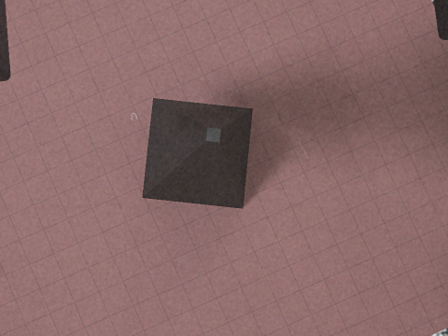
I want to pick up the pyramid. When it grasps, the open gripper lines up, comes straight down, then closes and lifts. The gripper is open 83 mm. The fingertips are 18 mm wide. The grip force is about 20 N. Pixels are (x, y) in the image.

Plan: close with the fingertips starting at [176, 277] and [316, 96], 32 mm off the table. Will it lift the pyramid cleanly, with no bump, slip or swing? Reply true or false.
false
